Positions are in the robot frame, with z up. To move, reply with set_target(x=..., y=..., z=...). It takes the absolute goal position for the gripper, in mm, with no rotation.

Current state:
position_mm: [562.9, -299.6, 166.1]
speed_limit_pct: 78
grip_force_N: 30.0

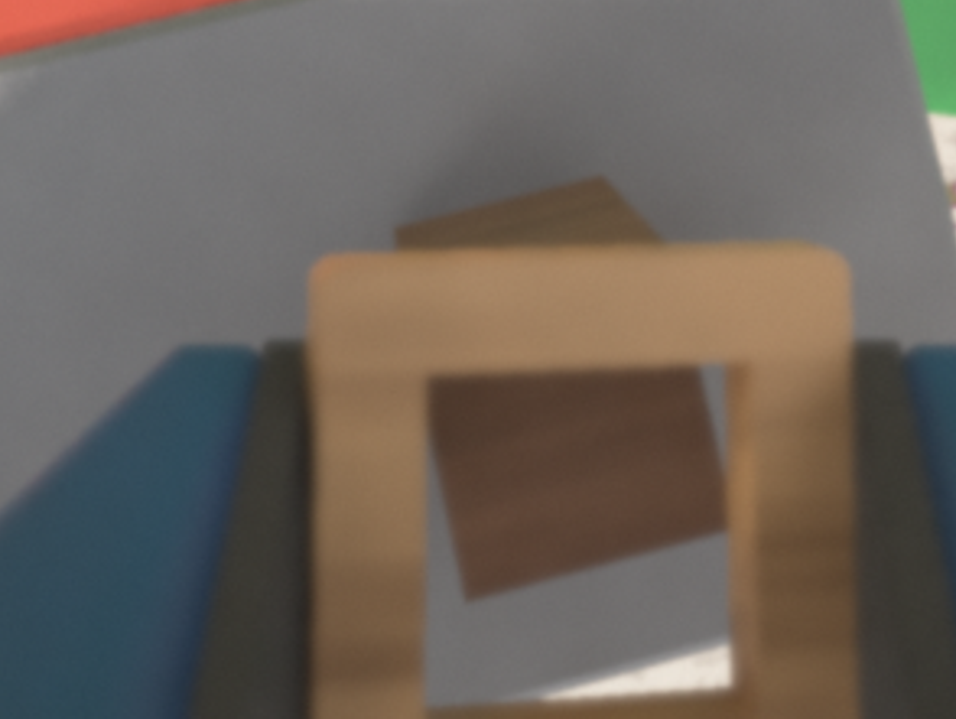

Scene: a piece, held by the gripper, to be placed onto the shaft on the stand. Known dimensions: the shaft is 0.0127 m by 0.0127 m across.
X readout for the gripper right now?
562.9 mm
